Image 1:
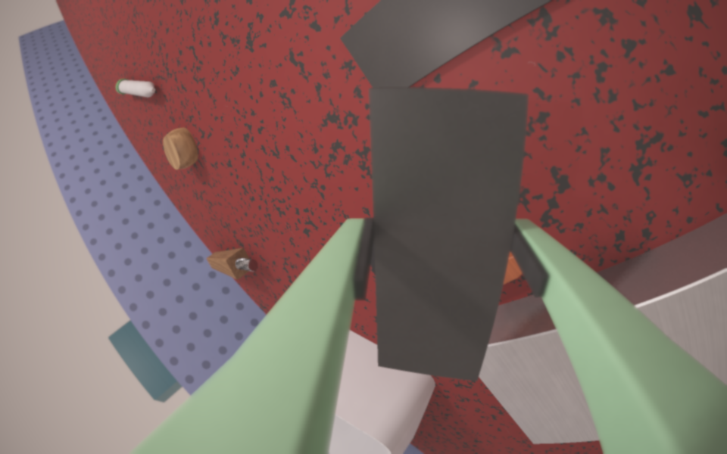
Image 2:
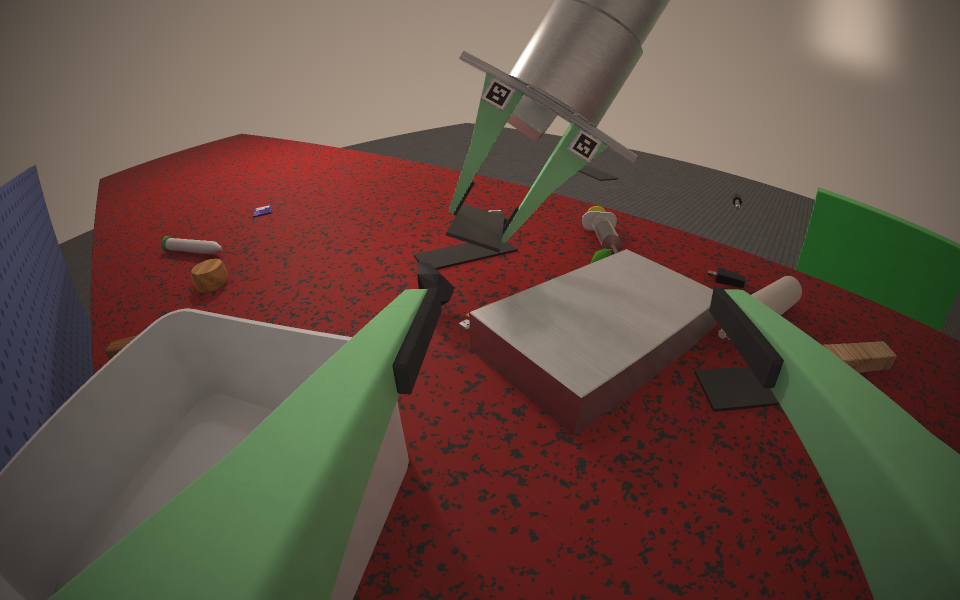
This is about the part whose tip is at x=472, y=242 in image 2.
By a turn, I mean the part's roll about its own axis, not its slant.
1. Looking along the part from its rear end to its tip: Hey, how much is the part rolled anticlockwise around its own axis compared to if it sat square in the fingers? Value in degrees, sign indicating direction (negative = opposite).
-12.0
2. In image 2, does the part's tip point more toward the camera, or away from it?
toward
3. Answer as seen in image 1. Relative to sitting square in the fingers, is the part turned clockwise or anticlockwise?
clockwise
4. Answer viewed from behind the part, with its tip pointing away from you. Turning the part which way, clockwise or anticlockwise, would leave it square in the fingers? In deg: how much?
anticlockwise, 12.0°
